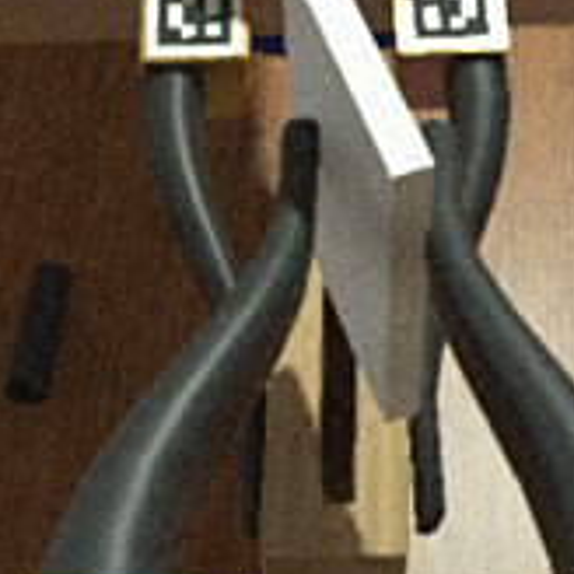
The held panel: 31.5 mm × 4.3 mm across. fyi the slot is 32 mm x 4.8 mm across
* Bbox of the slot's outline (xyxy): [315, 274, 359, 503]

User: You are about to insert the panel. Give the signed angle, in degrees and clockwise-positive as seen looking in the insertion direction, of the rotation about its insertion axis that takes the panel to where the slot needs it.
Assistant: +22°
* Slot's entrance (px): [338, 383]
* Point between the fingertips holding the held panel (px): [369, 136]

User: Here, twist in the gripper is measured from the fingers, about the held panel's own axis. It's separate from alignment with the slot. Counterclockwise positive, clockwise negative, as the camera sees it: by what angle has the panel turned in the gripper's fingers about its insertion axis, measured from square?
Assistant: 22°
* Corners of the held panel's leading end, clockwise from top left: [294, 211], [325, 201], [419, 413], [385, 425]

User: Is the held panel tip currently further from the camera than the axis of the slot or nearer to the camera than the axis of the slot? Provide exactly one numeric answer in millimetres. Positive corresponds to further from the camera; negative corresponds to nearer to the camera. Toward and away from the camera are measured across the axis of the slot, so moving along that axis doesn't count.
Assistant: 2.5

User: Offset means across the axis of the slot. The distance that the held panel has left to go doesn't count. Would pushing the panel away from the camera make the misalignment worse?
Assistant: Yes

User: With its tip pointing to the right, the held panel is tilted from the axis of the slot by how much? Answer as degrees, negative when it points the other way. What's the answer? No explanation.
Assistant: 1
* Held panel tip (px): [353, 307]
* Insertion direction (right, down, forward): [0.00, 0.66, 0.75]
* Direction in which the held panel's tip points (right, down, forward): [0.02, 0.66, 0.75]
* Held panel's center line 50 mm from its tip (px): [353, 58]
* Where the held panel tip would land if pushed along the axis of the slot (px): [352, 366]
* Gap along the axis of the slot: 15.1 mm
